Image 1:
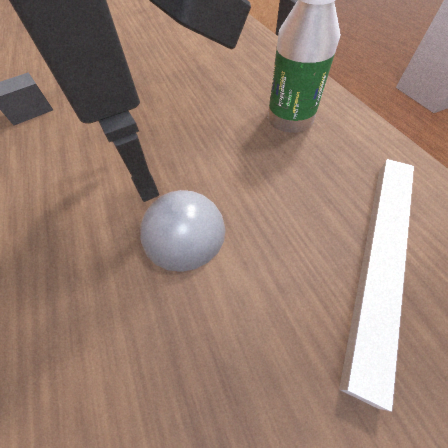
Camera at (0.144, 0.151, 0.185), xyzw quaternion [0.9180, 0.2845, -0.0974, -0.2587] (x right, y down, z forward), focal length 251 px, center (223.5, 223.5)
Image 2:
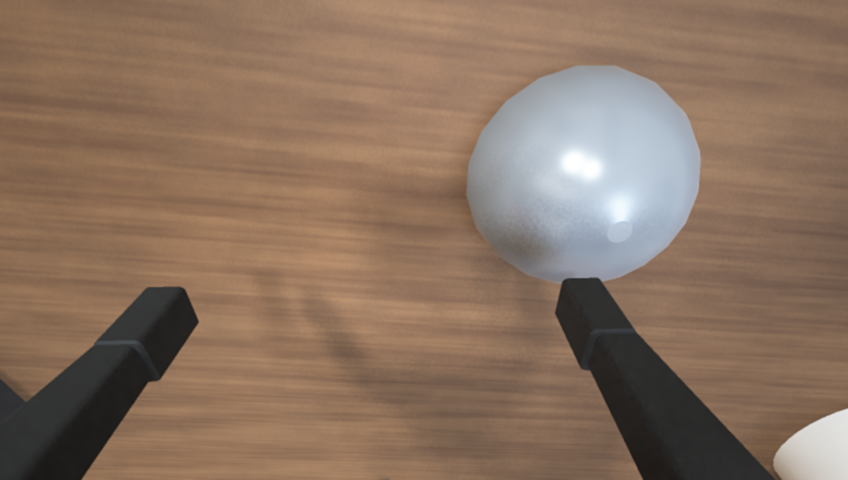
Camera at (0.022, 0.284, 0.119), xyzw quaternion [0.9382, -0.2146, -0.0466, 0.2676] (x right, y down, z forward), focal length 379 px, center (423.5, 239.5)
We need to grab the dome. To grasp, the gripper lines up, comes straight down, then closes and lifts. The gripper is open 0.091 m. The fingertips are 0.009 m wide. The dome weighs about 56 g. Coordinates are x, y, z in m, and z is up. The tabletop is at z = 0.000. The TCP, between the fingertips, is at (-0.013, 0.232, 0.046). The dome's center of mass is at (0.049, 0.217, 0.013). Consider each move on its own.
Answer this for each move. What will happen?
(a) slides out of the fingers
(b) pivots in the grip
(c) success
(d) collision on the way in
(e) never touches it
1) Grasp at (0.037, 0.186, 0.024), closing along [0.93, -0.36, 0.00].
e
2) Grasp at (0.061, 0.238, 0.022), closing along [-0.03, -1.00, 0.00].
d
